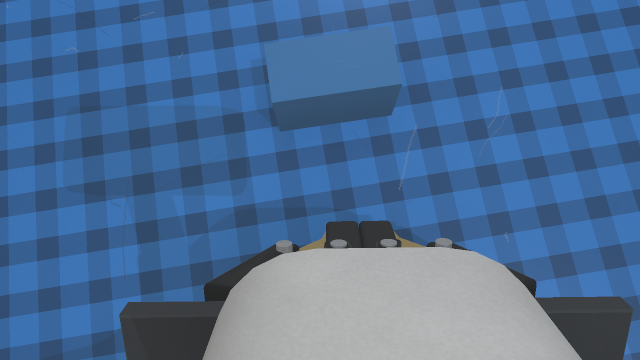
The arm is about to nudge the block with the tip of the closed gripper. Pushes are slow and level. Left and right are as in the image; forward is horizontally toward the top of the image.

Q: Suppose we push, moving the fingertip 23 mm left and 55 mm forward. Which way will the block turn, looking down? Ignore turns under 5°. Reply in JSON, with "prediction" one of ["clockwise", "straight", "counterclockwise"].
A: {"prediction": "clockwise"}

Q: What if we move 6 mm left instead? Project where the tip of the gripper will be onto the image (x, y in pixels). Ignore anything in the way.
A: (338, 242)

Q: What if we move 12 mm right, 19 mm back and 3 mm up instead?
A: (397, 302)

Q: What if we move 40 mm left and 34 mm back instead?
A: (230, 355)
